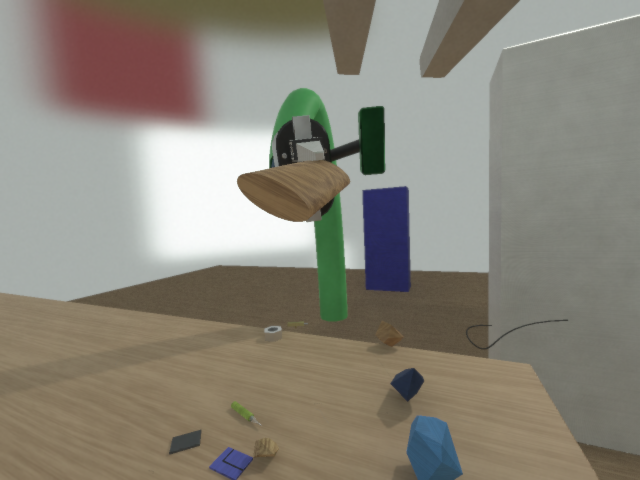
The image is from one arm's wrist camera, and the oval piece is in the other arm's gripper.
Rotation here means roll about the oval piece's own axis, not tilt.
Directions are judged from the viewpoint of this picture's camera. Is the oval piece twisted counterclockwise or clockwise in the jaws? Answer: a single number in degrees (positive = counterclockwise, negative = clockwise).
-31
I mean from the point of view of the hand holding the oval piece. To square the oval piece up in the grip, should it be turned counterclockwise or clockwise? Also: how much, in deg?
31° clockwise
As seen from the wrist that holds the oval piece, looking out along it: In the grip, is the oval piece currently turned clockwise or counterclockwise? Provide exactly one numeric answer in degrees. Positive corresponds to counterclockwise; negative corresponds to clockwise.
+31
